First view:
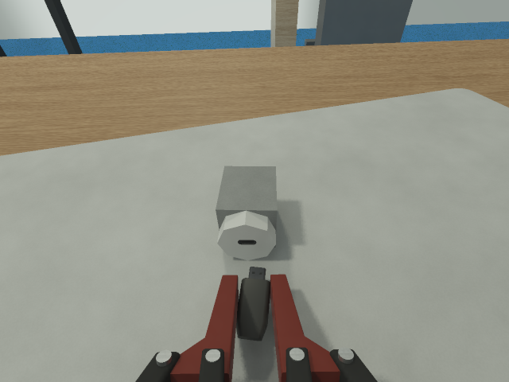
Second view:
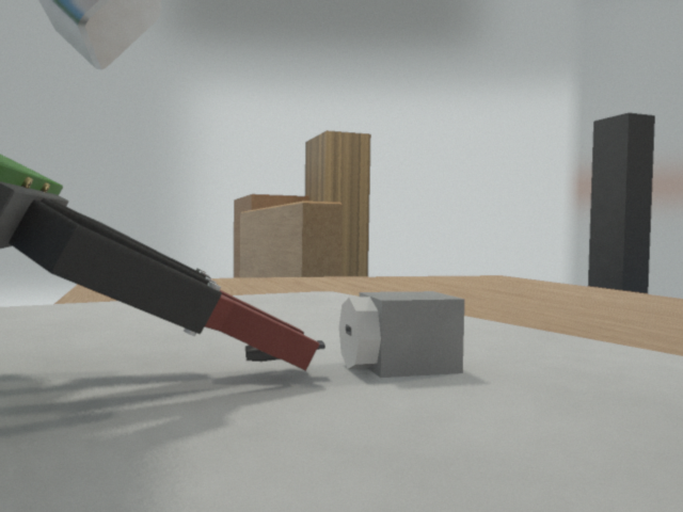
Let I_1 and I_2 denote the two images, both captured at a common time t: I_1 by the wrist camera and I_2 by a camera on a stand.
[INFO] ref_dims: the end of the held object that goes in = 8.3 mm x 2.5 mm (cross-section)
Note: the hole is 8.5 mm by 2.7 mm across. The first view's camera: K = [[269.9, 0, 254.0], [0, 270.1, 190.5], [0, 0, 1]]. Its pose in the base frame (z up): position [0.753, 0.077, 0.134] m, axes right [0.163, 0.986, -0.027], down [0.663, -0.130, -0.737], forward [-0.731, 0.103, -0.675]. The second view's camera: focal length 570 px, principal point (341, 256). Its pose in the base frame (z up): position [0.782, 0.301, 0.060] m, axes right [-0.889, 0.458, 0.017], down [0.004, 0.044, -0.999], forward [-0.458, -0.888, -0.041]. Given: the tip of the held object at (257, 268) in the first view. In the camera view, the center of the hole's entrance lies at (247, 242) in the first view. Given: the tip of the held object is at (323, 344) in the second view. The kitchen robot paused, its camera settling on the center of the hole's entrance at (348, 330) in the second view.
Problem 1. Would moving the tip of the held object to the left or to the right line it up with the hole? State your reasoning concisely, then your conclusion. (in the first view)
Tip at (257, 268), hole at (247, 242)
Gap along the axis ≈ 12.5 mm
Pushed straight in, it lands at (258, 247)
Its miss has a component of 11.9 px to the right
Scale that way ≈ 1.86 px/mm
Offset = 11.9 / 1.86 = 6.4 mm
Final answer: Left
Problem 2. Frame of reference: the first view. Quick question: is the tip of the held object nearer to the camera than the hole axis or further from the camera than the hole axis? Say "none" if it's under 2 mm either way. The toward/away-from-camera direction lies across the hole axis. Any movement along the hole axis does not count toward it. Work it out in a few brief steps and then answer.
The first view: tip at (257, 268), hole at (247, 242)
The second view: tip at (323, 344), hole at (348, 330)
Let g be the gap along the axis, d the offset away from the first view's camera, and s the offset to the right in the first view
s ≈ 6.4 mm
In the first view it looks 12.4 mm out along the axis: 0.8 g + 0.6 d - 0.02 s = 12.4
In the second view it looks 5.6 mm across the axis (down is positive): 0.97 d + 0.24 s = 5.6
Solving: g = 12.5 mm, d = 4.2 mm
Final answer: Further
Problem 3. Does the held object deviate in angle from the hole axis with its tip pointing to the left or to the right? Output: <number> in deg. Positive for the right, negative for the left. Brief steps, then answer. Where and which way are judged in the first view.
Tip at (257, 268)
30 mm back along its center line: (250, 332)
If it were straight, that would be at (255, 330)
The difference has a component of 4.9 px to the left
At about 2.33 px/mm, that's 4.9 / 2.33 = 2.1 mm
Its rear end leans asin(2.1 / 30) = 4° that way, so its tip points to the right
Final answer: 4
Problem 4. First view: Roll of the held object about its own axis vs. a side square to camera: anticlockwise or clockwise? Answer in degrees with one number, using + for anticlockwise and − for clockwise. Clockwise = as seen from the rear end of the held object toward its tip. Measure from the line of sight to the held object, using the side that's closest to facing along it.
3
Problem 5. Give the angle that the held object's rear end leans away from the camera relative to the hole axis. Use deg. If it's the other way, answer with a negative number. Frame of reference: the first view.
6
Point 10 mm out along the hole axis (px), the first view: (245, 258)
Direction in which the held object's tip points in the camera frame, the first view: [0.12, -0.74, 0.66]
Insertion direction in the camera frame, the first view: [0.04, -0.68, 0.74]
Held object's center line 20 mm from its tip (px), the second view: (276, 349)
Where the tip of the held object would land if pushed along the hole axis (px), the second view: (352, 343)
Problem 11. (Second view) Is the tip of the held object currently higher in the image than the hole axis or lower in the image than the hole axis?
Lower
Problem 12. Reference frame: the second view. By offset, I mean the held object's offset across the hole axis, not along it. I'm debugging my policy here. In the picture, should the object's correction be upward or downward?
Upward
